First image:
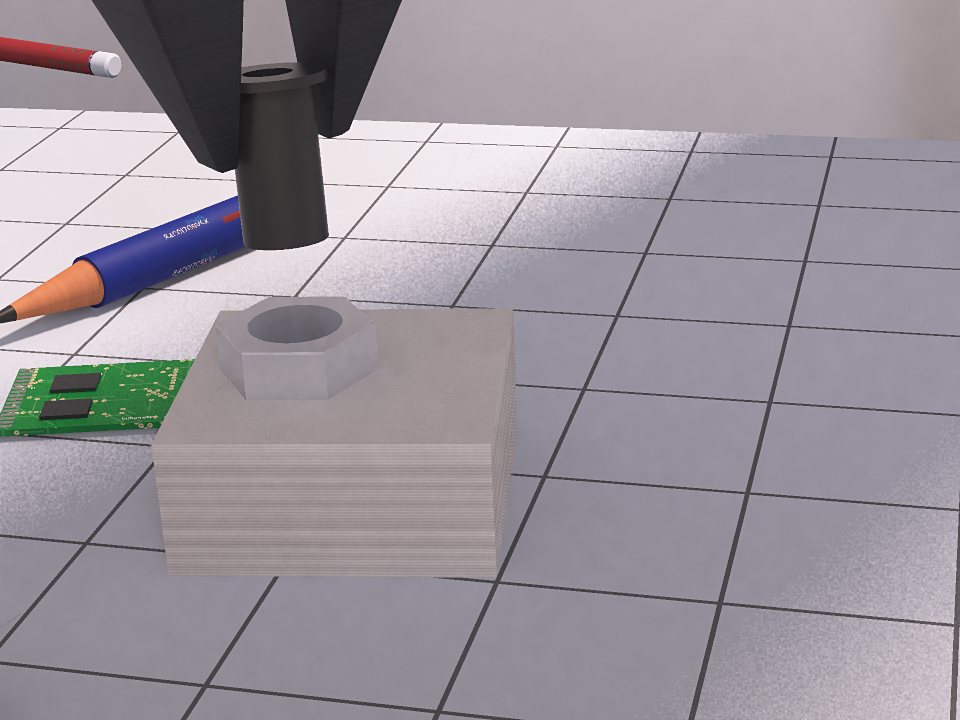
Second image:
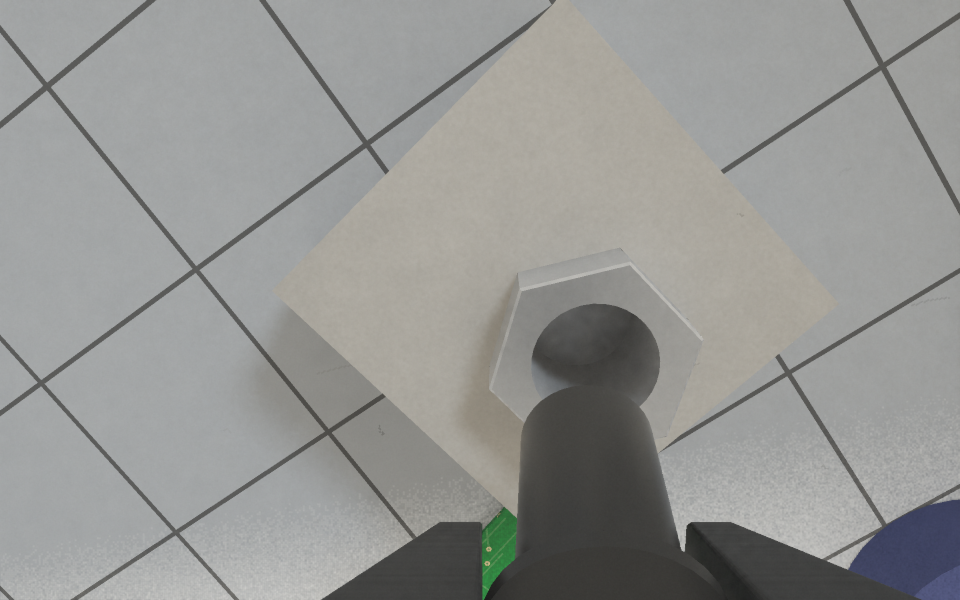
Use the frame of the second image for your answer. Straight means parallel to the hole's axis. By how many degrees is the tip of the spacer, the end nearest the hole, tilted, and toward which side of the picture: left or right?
5.0° to the right

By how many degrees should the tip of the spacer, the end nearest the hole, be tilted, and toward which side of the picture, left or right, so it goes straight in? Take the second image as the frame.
5.0° to the left

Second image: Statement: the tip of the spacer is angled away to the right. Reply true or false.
true

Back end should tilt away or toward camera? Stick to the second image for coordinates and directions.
toward

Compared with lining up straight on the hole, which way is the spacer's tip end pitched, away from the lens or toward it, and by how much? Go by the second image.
Toward the lens, 5.4°

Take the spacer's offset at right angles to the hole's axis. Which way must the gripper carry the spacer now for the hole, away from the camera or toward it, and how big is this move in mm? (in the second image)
Toward the camera, 4 mm.

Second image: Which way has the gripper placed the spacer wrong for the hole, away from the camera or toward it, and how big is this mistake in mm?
Away from the camera, 4 mm.

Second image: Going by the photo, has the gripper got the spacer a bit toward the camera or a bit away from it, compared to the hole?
A bit away from the camera, 4 mm.

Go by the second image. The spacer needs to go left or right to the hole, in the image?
Right

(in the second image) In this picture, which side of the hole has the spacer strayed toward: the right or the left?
It has strayed toward the left.

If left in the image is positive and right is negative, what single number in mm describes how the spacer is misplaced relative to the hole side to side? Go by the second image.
+4 mm
